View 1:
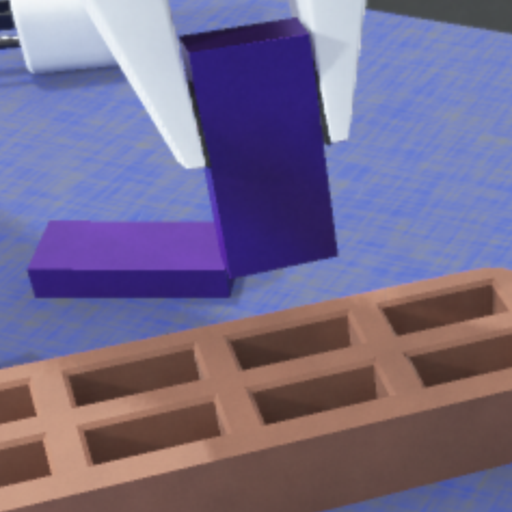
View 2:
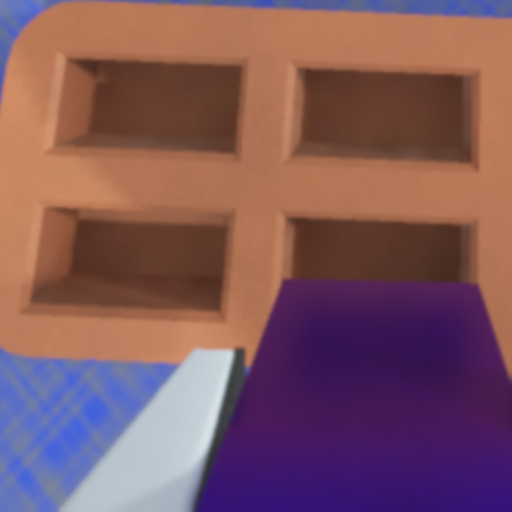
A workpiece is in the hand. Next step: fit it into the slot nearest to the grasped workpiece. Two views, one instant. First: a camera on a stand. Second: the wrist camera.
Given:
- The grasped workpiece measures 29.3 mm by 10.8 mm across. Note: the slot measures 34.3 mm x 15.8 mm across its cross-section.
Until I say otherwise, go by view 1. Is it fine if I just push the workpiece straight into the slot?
Yes. It's lined up and straight, so push it straight in.
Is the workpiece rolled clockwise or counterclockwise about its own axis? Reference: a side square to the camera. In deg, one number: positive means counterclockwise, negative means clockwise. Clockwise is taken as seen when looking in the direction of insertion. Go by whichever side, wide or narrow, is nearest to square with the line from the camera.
10.4
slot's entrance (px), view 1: (295, 339)
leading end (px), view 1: (280, 258)
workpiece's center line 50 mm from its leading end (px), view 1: (251, 81)
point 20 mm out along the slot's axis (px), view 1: (286, 278)
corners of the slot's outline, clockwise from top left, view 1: (228, 337), (346, 311), (362, 341), (241, 367)
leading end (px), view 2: (379, 321)
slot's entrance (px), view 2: (375, 270)
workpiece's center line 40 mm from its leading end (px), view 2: (376, 475)
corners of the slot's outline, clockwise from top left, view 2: (284, 218), (471, 226), (470, 325), (277, 316)
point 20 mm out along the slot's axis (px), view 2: (374, 309)
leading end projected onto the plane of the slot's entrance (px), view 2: (381, 267)
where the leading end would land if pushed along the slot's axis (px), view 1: (292, 340)
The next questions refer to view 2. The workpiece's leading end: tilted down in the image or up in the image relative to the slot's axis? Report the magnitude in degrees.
up, 1.1°
